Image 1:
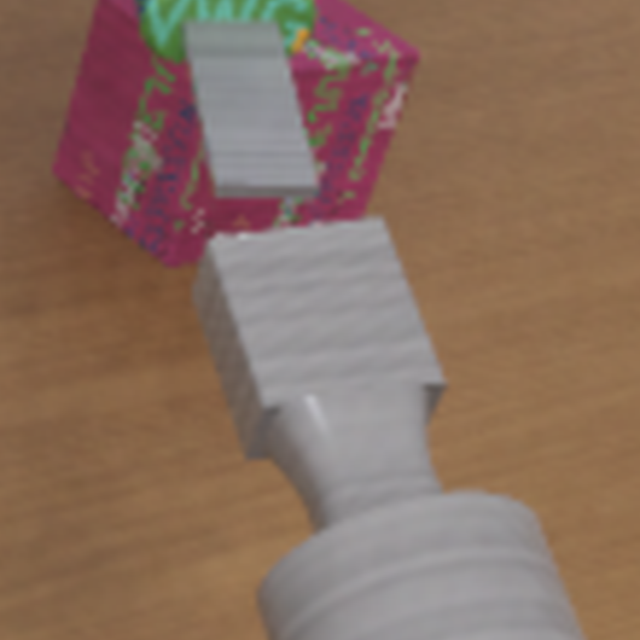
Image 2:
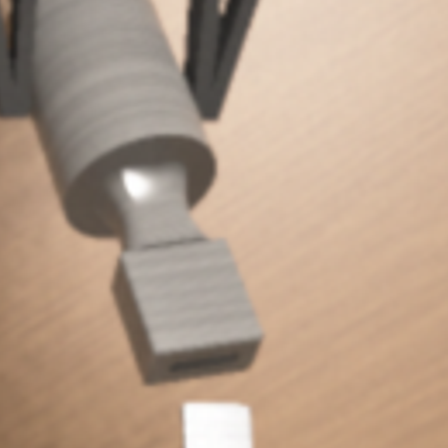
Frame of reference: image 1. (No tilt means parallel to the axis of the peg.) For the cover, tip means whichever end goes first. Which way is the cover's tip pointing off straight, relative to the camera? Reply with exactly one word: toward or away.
toward
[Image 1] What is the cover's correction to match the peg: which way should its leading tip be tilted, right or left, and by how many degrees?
Right, 6 degrees
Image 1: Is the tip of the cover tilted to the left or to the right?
The tip is tilted to the left.
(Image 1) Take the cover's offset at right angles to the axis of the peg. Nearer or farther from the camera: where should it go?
nearer
